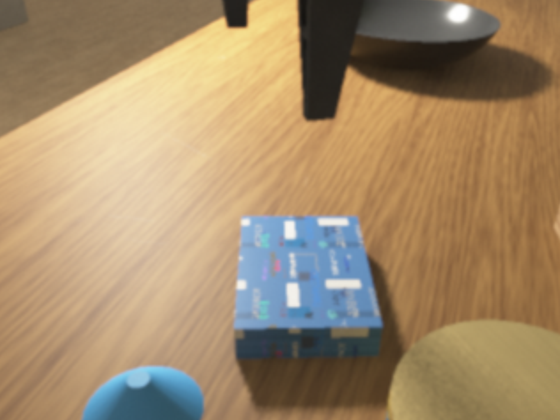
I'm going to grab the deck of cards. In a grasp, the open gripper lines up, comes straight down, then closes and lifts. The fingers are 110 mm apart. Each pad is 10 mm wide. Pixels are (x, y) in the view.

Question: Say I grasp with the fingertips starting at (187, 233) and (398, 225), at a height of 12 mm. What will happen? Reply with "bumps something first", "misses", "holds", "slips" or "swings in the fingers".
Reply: holds
